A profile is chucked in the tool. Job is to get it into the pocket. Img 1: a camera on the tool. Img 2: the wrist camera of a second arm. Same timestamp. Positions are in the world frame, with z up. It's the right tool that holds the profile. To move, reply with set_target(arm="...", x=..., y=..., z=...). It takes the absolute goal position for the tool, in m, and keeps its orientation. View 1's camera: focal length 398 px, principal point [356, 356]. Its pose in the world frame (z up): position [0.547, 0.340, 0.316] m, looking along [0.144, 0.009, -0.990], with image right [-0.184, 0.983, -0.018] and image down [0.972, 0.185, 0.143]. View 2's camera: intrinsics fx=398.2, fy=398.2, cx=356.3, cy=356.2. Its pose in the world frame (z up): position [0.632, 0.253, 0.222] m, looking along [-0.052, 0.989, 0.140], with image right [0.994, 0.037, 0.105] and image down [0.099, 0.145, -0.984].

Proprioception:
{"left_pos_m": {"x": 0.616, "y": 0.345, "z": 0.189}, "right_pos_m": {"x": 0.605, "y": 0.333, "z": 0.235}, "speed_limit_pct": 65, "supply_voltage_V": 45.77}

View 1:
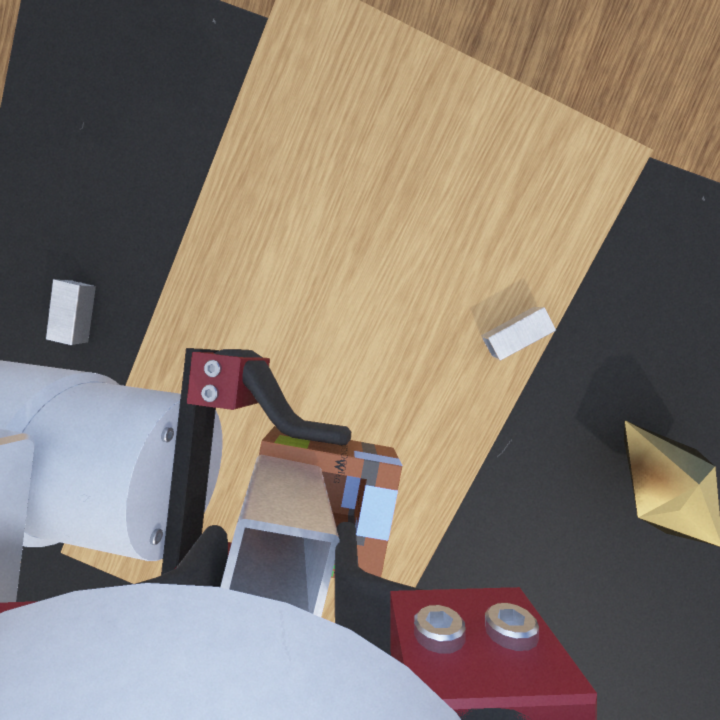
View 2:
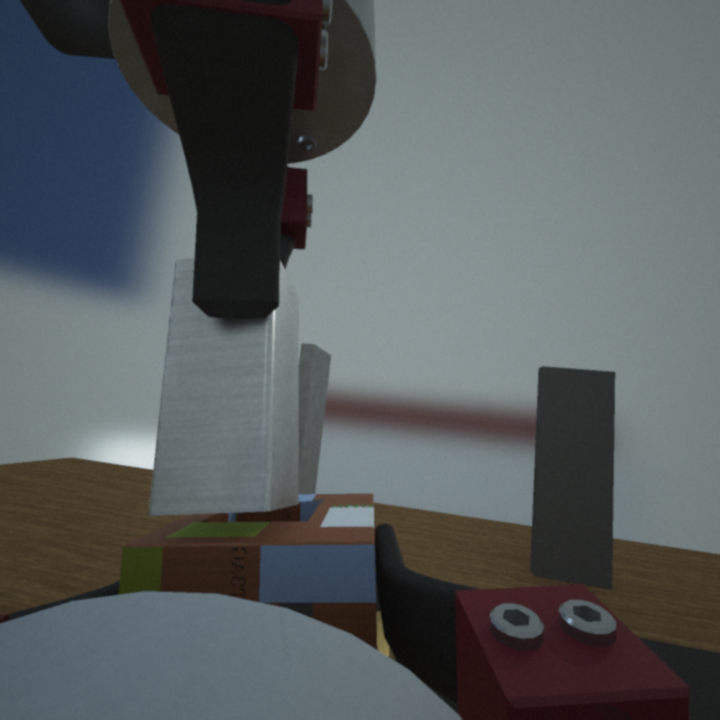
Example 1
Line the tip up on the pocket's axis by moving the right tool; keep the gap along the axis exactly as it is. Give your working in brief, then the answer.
Now at {"x": 0.605, "y": 0.333, "z": 0.235}
Move by {"x": 0.003, "y": 0.015, "z": 0.000}
x: 0.605 + 0.003 = 0.608
y: 0.333 + 0.015 = 0.348
z: 0.235 + 0.000 = 0.235
Answer: set_target(arm="right", x=0.608, y=0.348, z=0.235)
